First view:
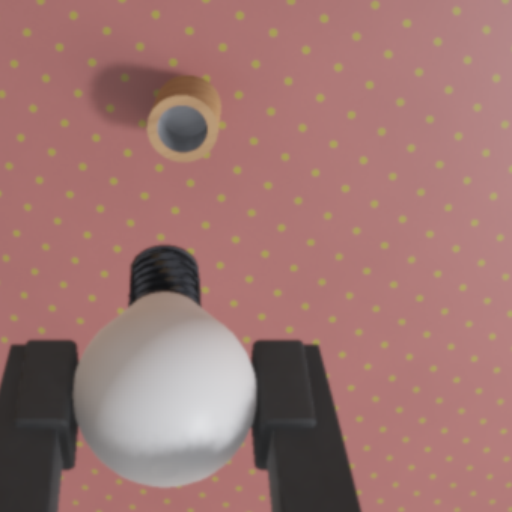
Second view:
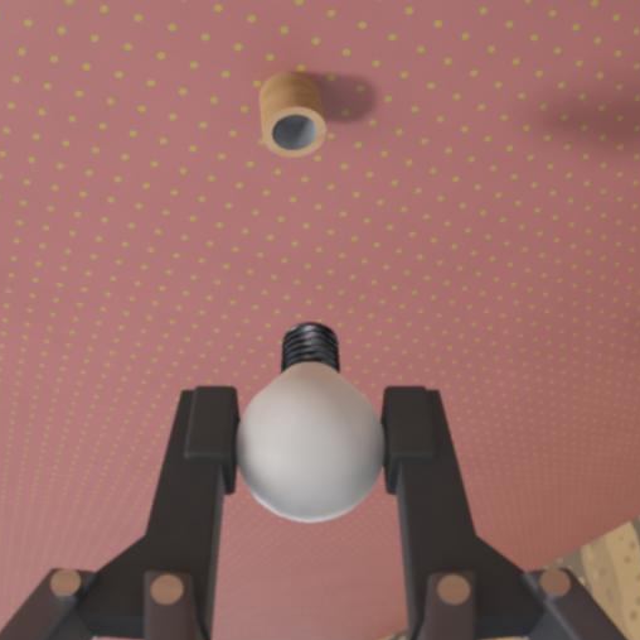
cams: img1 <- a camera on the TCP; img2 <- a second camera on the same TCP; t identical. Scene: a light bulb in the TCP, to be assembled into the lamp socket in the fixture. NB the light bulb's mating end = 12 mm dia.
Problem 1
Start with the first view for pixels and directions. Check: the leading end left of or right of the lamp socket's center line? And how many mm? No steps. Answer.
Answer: right, 2.9 mm
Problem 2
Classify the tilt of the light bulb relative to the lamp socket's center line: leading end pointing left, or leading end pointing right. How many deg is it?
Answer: left, 8.1 deg
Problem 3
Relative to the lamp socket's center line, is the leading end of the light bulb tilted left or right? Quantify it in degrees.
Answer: left, 8.1 deg
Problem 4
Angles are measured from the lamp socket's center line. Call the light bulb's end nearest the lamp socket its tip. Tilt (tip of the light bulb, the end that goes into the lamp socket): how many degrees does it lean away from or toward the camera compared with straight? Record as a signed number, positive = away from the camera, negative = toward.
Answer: -10.6°
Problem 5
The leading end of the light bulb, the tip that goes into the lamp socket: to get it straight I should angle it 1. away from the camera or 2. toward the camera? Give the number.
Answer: 1
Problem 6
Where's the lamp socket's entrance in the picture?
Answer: (182, 129)
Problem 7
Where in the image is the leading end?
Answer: (164, 269)
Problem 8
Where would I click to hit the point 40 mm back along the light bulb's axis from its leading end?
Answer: (164, 466)
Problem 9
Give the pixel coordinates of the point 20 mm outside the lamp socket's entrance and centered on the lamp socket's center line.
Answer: (175, 158)
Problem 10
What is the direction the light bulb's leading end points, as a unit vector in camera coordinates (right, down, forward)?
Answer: [0.00, -0.68, 0.73]
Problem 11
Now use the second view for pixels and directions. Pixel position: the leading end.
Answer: (310, 341)
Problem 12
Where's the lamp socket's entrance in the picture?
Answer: (294, 132)
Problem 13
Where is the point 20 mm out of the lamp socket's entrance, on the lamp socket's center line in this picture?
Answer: (301, 179)
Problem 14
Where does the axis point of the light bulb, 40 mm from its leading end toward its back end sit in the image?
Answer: (310, 506)
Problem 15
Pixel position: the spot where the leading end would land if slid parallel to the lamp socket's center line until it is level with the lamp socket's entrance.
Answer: (283, 133)
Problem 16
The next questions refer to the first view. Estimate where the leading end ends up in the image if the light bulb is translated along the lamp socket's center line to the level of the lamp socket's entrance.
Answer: (194, 129)
